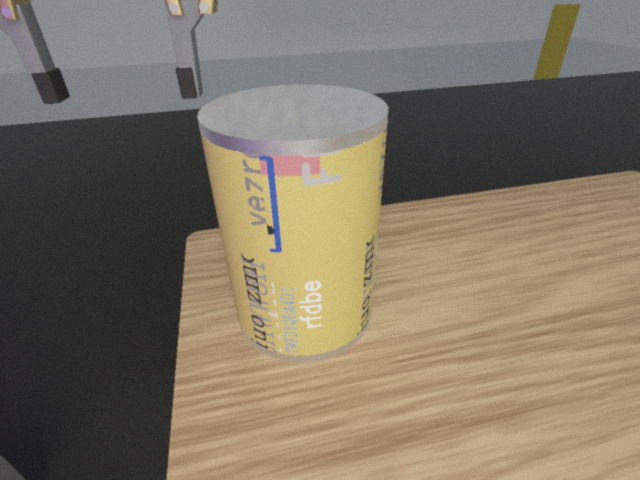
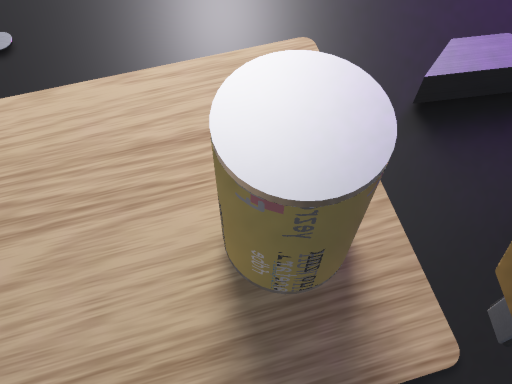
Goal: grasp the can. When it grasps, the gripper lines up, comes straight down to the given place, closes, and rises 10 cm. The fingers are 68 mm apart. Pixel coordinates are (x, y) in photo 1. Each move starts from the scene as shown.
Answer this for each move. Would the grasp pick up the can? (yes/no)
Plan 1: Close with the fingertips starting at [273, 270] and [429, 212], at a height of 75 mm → no
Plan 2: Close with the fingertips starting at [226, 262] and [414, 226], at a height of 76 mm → no
